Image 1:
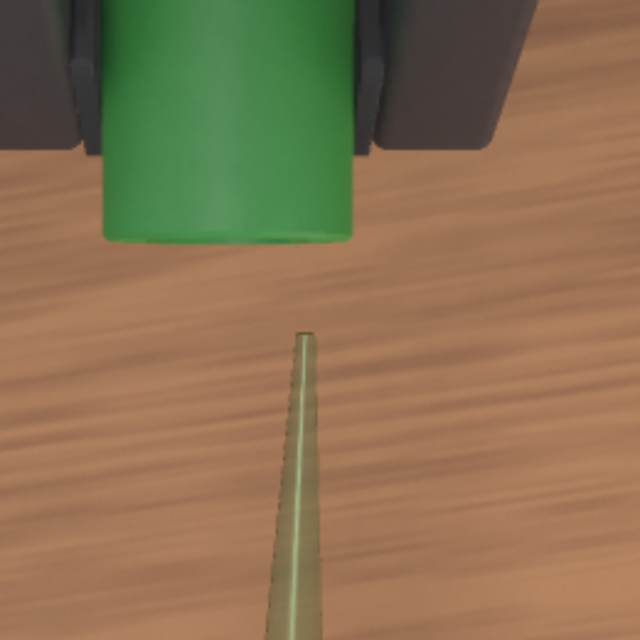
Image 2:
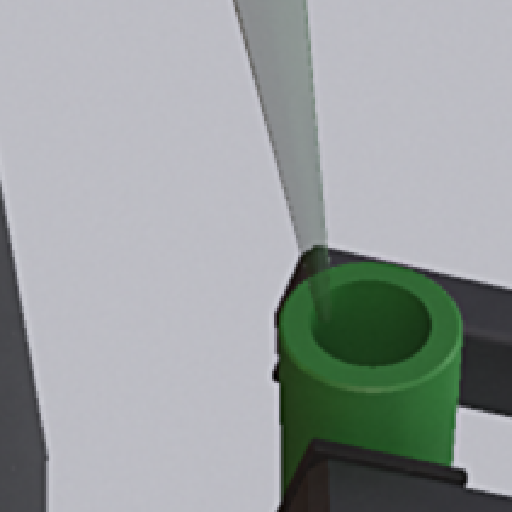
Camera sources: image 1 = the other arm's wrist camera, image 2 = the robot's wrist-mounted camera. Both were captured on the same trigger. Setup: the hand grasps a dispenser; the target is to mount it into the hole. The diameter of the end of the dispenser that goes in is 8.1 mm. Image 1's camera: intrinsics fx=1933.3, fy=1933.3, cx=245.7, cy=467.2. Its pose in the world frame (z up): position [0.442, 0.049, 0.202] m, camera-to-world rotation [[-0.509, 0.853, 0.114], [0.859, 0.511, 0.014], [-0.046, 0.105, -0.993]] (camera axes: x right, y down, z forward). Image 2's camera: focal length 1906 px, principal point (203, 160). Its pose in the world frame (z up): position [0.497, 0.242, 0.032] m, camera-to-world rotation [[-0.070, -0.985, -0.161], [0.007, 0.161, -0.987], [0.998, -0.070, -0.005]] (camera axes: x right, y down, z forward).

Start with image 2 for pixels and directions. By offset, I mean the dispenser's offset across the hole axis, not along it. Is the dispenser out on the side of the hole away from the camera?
No

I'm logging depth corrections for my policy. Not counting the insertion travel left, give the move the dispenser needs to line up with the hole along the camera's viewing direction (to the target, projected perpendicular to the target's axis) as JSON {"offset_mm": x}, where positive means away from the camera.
{"offset_mm": 6.7}

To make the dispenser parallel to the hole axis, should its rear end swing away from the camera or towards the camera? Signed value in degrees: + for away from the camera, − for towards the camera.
-1

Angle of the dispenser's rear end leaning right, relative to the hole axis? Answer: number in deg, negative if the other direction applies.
-8

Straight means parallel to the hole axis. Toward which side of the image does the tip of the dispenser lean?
Right
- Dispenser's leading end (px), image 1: (305, 333)
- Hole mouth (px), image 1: (227, 241)
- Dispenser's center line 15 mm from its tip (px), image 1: (298, 509)
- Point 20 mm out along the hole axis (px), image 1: (227, 490)
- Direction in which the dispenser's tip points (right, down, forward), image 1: [0.03, -0.98, -0.21]
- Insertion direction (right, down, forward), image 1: [0.00, -1.00, -0.08]
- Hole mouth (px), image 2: (370, 322)
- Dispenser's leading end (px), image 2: (325, 316)
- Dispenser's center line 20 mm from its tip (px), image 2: (299, 167)
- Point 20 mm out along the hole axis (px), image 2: (374, 183)
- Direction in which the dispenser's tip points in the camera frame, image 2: [0.17, 0.78, 0.61]
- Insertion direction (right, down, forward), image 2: [0.03, 0.77, 0.64]
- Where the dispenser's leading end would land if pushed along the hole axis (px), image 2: (324, 366)
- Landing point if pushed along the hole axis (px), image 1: (306, 243)
